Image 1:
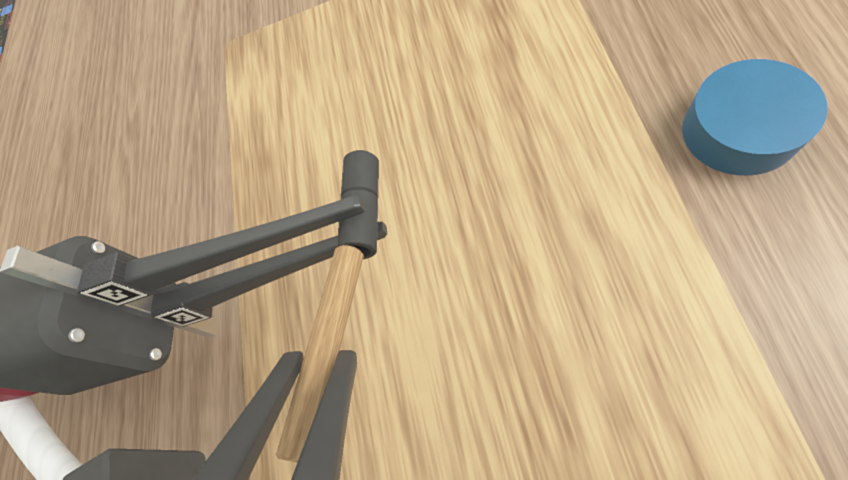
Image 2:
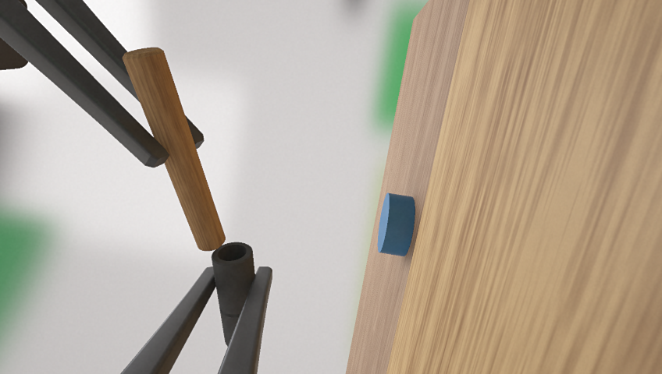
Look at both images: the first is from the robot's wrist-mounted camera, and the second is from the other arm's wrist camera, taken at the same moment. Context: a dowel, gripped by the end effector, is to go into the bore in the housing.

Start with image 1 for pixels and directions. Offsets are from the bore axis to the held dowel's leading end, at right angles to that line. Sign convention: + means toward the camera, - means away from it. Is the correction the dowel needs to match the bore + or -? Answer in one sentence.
The correction is -.
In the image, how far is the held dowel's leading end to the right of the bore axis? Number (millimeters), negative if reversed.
-2.4
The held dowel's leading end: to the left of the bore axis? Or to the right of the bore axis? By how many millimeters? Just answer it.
left, 2.4 mm
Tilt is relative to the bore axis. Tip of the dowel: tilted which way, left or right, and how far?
11° to the right
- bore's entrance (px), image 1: [356, 251]
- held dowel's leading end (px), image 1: [349, 251]
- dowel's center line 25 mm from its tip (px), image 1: [330, 323]
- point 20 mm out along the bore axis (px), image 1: [354, 306]
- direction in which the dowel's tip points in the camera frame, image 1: [0.17, -0.86, 0.48]
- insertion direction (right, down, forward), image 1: [-0.02, -0.89, 0.46]
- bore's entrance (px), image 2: [232, 252]
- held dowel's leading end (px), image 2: [212, 243]
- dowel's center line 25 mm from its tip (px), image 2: [190, 182]
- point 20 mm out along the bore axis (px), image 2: [225, 200]
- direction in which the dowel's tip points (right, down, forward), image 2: [0.09, 0.83, 0.55]
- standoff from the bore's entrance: 3.0 mm
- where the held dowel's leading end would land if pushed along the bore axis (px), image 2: [213, 250]
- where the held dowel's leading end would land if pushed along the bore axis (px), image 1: [350, 243]
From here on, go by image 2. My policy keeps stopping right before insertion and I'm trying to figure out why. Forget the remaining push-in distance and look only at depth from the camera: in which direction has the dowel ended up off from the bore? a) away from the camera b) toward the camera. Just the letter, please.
a
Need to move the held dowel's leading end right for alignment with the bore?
yes
